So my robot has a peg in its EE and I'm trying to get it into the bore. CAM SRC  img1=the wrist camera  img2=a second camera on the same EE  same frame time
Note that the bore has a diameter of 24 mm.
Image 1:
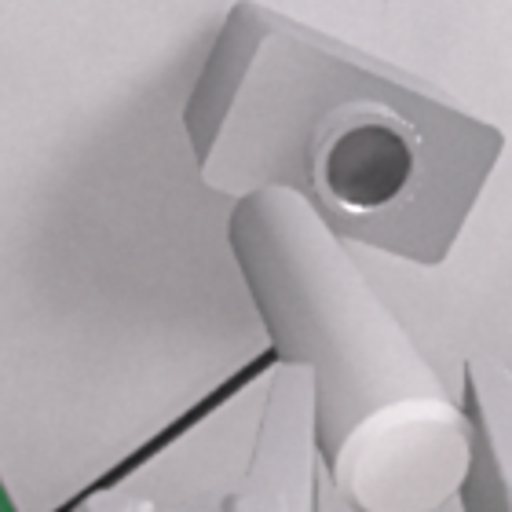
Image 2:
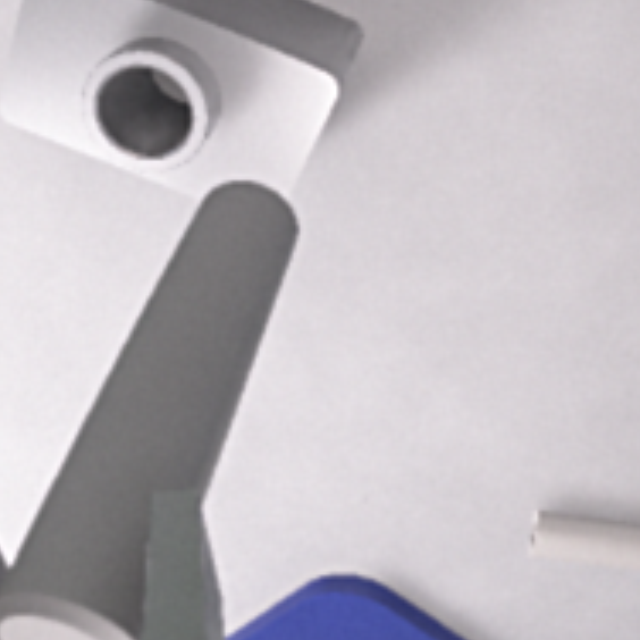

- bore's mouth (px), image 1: (369, 168)
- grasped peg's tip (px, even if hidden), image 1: (270, 224)
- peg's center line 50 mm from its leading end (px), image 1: (326, 323)
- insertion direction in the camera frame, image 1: [-0.25, -0.28, 0.93]
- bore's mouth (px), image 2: (143, 113)
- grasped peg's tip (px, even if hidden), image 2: (249, 220)
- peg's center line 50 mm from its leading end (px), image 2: (172, 394)
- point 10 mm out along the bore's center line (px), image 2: (128, 127)
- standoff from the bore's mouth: 45.0 mm
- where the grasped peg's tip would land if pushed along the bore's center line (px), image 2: (294, 135)
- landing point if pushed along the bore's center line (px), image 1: (238, 158)
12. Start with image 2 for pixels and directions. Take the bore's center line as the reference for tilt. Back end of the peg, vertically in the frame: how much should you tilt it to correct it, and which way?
3°, up
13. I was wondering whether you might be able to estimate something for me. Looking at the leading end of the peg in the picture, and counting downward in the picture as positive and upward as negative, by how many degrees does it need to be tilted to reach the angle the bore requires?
+3°
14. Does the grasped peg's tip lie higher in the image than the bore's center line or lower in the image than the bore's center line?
lower
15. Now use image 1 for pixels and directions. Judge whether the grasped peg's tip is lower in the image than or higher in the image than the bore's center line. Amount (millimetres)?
higher, 6.3 mm
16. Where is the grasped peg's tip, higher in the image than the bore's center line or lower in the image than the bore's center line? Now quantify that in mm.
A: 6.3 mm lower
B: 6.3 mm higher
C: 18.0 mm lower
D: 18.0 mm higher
B
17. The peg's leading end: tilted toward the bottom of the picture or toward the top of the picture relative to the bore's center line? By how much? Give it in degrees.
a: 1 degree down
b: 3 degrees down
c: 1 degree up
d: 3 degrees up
b
